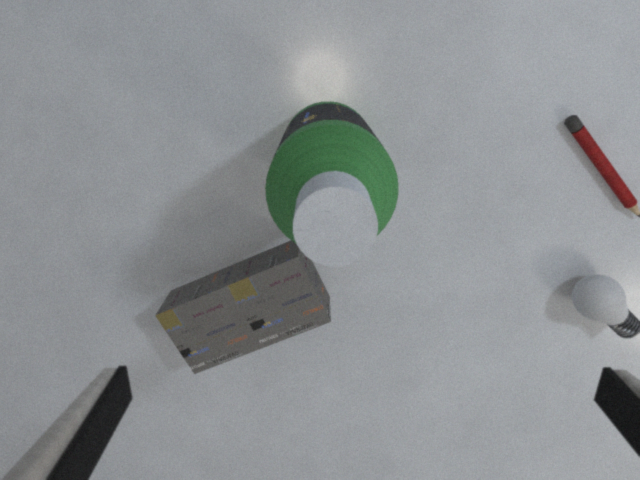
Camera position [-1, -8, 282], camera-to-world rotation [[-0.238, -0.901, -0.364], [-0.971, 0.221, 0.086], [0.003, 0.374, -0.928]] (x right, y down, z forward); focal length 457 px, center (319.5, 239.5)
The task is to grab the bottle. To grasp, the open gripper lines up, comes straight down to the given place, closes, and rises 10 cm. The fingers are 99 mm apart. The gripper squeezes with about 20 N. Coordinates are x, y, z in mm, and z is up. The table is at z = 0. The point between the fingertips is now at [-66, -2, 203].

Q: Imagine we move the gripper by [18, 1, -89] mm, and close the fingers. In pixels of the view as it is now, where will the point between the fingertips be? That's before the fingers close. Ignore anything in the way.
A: [329, 188]

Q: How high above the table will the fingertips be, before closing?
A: 114 mm

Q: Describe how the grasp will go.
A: It's held firmly, and lifts cleanly.
